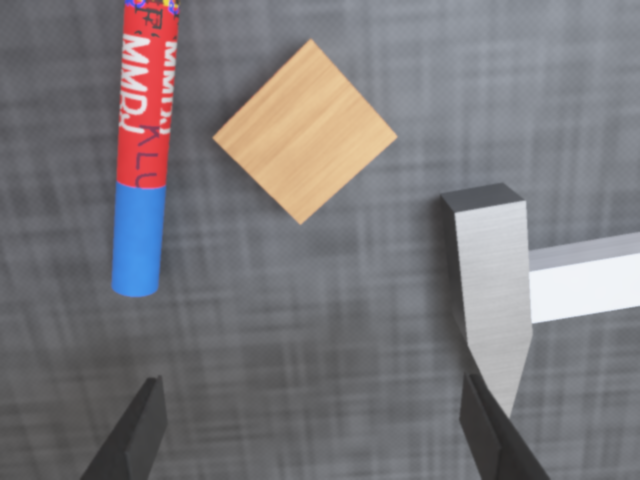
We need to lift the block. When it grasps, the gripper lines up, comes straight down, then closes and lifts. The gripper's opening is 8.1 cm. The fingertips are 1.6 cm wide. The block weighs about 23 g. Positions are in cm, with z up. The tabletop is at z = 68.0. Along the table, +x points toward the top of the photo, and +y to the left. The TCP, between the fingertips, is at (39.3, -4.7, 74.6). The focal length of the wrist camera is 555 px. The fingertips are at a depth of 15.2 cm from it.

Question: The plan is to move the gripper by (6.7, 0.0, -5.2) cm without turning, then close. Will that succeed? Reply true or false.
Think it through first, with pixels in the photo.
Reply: Open fingertips: (182, 122) and (437, 121)
Their height above the table: 1.5 cm
Way in: clear.
The fingers overlap it by 1.0 cm from their tips.
Width at the pads: 5.5 cm
Once gripped, the pads press on it head-on.
Weight: about 23 g
Center of mass: (305, 130), 0.3 cm horizontally from the middle of where it's gripped
The pads can hold that.
Answer: true

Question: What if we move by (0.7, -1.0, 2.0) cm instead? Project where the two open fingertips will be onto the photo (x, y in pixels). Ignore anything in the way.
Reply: (185, 428) and (528, 424)

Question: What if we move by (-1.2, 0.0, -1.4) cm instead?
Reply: (180, 404) and (446, 401)
